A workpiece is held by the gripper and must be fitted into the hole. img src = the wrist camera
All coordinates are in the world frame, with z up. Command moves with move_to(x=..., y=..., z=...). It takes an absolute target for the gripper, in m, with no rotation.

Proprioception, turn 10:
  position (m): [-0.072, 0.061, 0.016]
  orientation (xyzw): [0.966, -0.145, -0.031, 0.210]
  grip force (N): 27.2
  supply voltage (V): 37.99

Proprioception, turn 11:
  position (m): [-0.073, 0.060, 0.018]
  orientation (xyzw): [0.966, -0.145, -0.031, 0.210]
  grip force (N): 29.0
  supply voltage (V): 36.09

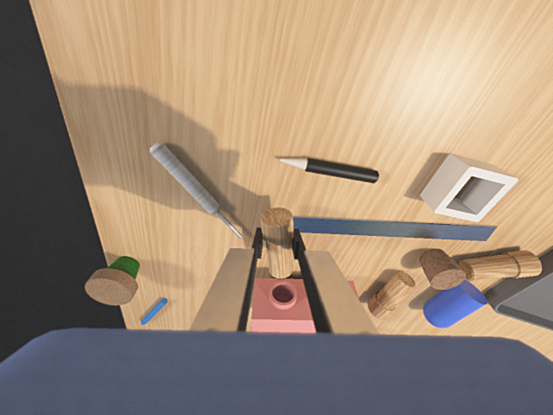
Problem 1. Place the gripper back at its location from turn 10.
move_to(x=-0.072, y=0.061, z=0.016)
